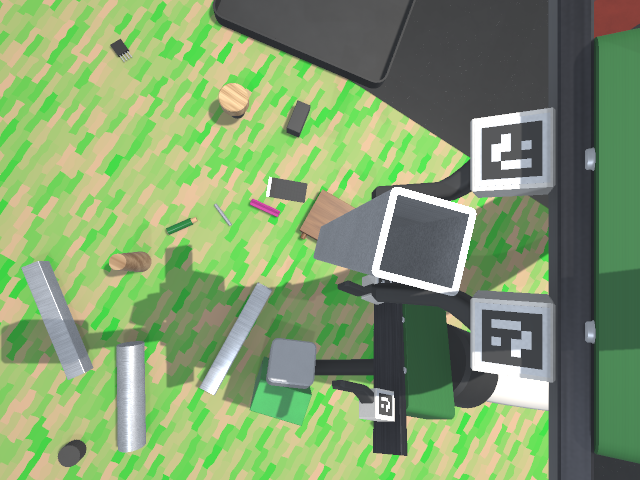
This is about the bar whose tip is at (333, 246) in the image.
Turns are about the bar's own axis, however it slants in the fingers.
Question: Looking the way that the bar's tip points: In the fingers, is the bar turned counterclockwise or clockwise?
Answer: Clockwise

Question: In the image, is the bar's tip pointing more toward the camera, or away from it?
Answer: Away
